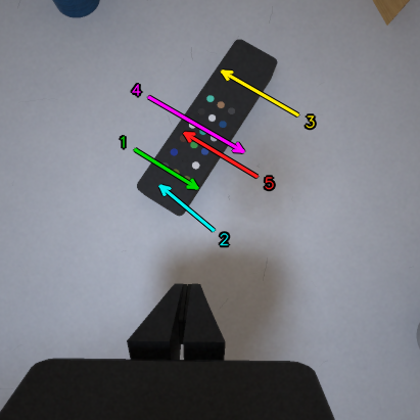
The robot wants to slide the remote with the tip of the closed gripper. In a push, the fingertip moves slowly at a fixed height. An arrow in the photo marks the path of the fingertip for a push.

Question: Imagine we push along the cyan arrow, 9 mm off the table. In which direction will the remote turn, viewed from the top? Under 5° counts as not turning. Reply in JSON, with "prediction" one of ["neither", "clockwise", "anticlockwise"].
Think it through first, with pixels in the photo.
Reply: The push goes from [213, 230] to [160, 186].
In the photo, it goes mostly left.
The center of mass is at [209, 126].
The push's line passes below the center of mass.
Pushing left, below the center of mass, turns it clockwise.
Answer: {"prediction": "clockwise"}
